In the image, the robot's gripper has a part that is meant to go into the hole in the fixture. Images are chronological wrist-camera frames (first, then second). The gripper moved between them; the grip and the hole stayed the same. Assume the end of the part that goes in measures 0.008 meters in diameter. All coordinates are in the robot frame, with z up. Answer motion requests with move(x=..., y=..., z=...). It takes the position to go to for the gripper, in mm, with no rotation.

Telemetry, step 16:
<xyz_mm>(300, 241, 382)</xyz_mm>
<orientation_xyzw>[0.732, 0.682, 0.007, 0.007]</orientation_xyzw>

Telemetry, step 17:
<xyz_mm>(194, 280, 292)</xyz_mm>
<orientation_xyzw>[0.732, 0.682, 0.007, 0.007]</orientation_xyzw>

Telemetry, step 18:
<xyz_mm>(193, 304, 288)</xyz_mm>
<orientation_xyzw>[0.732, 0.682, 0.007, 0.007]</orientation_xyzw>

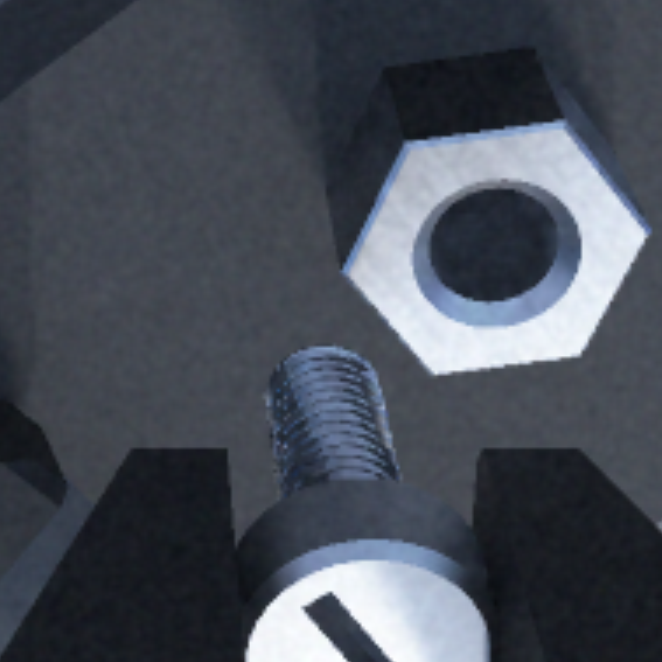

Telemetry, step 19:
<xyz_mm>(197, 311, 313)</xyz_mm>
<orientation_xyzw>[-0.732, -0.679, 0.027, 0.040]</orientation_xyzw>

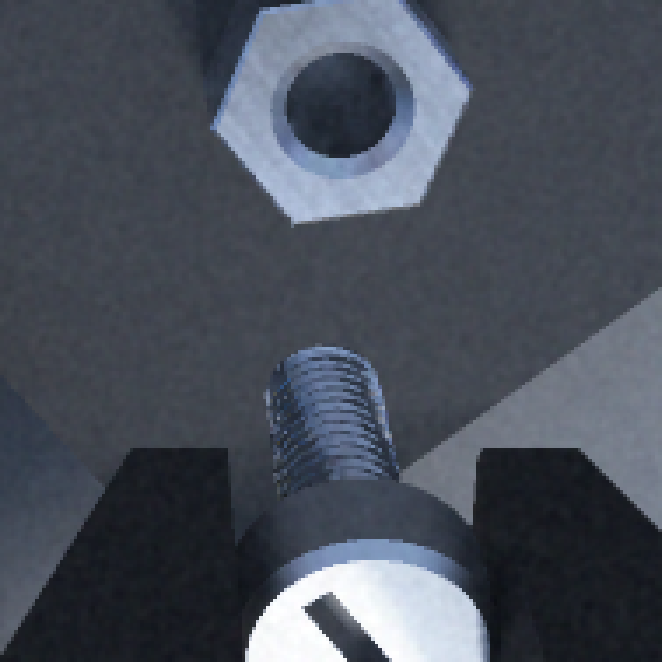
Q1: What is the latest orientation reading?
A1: [-0.732, -0.679, 0.027, 0.040]

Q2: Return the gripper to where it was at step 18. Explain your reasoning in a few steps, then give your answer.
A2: Now at (197, 311, 313)
Move by (-4, -7, -25)
x: 197 - 4 = 193
y: 311 - 7 = 304
z: 313 - 25 = 288
Answer: move(x=193, y=304, z=288)
